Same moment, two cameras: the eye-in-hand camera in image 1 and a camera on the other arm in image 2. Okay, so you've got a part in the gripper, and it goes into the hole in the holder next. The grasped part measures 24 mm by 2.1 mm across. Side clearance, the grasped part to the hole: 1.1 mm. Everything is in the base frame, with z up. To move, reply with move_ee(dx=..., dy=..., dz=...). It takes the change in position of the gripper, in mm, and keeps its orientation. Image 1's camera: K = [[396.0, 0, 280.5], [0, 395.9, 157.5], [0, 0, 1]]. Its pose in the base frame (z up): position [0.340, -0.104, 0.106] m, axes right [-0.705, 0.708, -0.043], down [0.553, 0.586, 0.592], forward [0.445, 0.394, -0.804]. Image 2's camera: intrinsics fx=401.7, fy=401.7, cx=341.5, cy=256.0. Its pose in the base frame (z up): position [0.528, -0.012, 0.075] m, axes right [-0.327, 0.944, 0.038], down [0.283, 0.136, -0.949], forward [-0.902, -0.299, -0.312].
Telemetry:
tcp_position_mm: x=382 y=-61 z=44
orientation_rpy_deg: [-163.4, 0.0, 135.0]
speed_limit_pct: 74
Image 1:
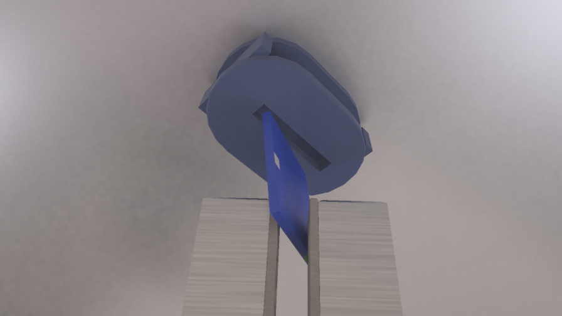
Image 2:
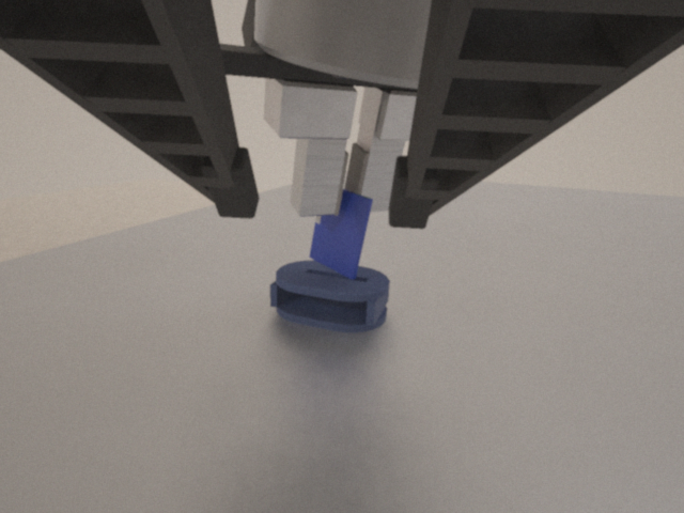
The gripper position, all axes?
x=382 y=-61 z=44

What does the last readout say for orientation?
[-163.4, 0.0, 135.0]

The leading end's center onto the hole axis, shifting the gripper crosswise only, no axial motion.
move_ee(dx=-1, dy=2, dz=0)
